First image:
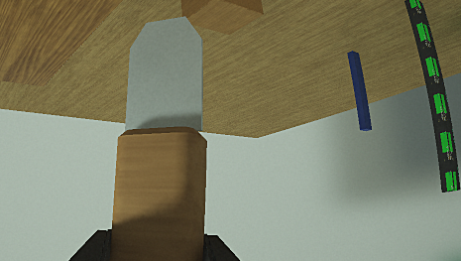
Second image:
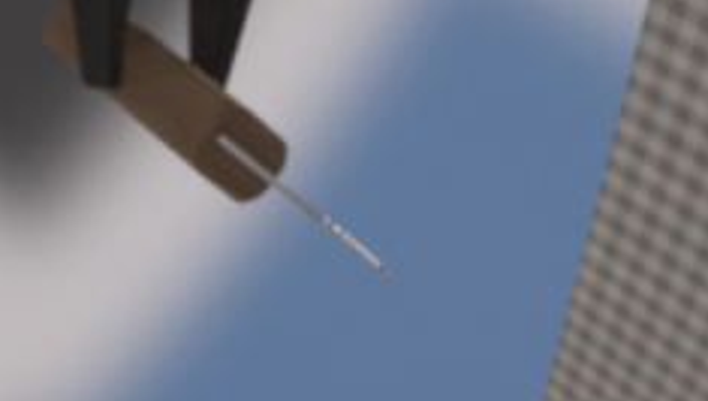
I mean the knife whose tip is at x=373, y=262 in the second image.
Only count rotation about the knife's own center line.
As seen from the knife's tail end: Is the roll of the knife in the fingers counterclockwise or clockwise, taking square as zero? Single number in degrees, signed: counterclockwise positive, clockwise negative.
24

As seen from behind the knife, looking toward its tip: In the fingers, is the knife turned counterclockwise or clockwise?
Counterclockwise

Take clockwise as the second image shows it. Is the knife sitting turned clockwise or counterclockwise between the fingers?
Clockwise
